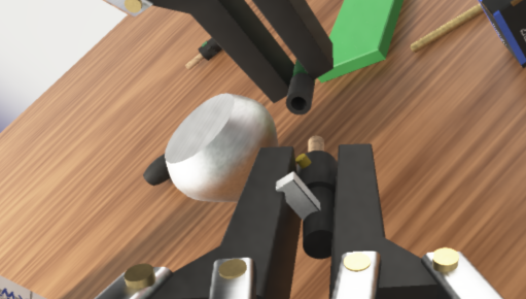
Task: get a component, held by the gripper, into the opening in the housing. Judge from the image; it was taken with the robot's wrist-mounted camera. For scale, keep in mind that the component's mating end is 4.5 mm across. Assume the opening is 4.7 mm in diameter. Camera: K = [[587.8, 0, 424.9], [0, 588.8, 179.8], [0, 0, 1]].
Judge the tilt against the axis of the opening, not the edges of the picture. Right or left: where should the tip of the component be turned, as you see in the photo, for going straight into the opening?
right

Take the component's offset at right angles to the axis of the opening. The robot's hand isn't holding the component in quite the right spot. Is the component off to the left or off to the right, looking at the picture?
It's off to the right.

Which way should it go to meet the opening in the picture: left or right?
Left

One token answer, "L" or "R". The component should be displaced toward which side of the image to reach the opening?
L

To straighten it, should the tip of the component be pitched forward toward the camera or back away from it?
The tip should be pitched forward toward the camera.

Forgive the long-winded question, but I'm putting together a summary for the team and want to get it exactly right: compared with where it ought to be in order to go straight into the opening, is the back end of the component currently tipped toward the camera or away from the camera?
Toward

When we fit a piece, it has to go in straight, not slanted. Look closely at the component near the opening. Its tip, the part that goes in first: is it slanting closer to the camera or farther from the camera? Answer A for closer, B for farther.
B
